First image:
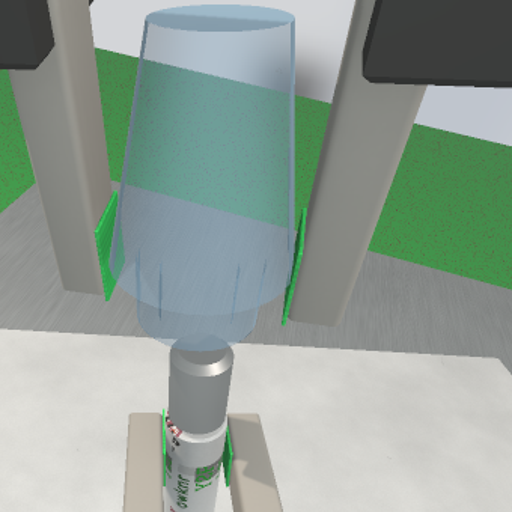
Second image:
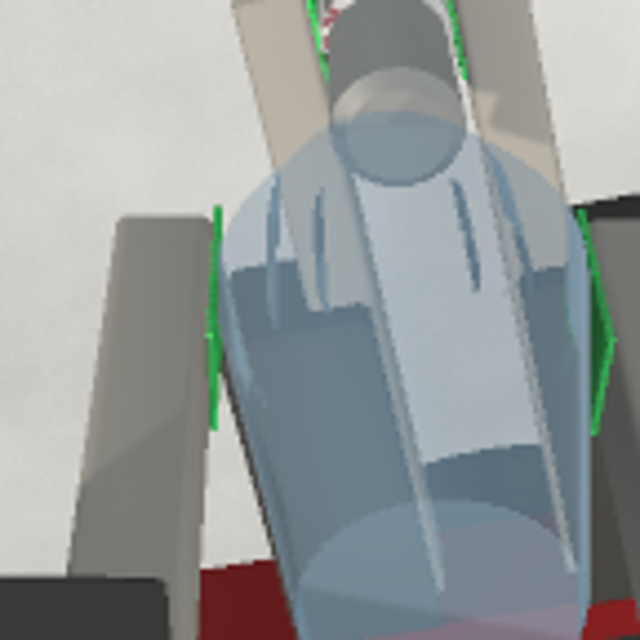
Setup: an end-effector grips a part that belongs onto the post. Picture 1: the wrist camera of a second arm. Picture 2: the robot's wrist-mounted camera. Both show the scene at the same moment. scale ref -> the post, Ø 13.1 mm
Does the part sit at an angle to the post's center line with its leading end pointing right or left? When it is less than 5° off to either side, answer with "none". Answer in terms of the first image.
none
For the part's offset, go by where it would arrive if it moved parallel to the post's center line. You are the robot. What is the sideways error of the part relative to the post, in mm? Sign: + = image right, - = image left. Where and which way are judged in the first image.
-1.7 mm
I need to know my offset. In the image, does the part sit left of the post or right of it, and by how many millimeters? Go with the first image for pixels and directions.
Left of it, 1.7 mm
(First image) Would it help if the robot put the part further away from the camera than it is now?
Yes
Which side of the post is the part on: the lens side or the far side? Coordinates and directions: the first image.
the lens side
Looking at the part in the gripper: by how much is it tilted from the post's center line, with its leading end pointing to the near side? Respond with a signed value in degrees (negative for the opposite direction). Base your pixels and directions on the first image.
0
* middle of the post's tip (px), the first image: (202, 348)
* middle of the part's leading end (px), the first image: (196, 312)
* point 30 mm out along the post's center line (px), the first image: (213, 209)
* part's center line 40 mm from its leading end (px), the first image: (214, 69)
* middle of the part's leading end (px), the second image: (390, 217)
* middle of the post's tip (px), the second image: (399, 136)
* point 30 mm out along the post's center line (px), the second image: (424, 324)
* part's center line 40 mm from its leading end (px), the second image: (431, 542)
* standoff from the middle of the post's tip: 10.6 mm
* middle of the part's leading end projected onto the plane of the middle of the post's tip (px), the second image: (383, 158)
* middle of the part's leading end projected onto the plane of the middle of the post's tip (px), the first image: (193, 355)
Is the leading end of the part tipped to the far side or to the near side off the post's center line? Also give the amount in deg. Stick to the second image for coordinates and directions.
0°
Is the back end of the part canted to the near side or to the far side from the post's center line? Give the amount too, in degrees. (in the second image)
0°
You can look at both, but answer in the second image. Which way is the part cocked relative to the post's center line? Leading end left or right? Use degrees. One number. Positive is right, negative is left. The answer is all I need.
0
